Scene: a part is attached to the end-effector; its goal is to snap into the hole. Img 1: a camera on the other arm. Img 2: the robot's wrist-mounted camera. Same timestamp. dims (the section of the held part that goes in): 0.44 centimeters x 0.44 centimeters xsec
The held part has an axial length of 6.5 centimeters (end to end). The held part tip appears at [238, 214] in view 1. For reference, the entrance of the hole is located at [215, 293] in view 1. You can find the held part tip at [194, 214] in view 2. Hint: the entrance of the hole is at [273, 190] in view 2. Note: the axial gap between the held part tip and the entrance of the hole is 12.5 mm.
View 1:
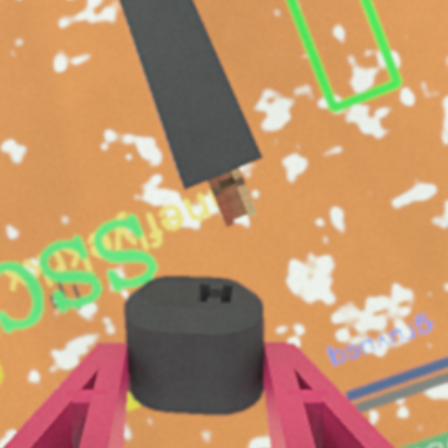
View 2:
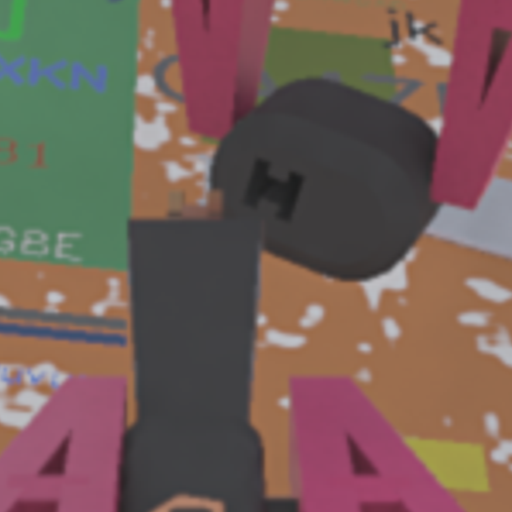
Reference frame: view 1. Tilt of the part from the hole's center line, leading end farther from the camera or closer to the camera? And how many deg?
0°
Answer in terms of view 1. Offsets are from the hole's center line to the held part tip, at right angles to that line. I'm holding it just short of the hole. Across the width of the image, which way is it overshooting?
To the right.
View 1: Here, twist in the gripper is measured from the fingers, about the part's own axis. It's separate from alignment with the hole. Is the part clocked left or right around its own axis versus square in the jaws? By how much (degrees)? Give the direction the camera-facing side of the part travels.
0°
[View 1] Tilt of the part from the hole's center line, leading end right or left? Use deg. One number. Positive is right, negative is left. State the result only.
18
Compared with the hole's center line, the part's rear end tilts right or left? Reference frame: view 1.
Left
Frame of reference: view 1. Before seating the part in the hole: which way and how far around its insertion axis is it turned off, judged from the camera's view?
counterclockwise 17°
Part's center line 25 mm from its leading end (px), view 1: [173, 46]
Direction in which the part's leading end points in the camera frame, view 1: [0.36, 0.85, 0.37]
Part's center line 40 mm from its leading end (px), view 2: [192, 433]
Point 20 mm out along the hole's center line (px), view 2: [203, 259]
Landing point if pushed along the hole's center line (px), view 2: [238, 173]
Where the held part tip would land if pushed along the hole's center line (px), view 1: [239, 295]
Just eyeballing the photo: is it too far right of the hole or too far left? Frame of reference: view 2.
It's too far left.
